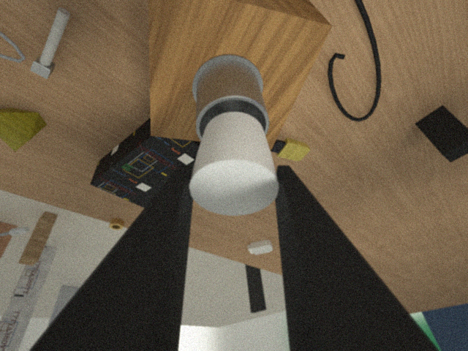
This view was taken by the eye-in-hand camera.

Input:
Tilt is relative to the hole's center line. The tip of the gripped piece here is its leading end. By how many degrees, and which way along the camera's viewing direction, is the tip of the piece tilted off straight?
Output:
3.5° away from the camera
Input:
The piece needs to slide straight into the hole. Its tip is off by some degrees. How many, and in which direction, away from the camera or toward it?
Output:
3.5 degrees, away from the camera.
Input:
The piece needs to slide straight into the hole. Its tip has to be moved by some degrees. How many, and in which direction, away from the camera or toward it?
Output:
3.5 degrees, toward the camera.
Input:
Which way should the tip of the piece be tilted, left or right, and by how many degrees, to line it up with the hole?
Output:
Left, 4.7 degrees
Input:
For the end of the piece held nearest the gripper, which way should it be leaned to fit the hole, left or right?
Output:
right
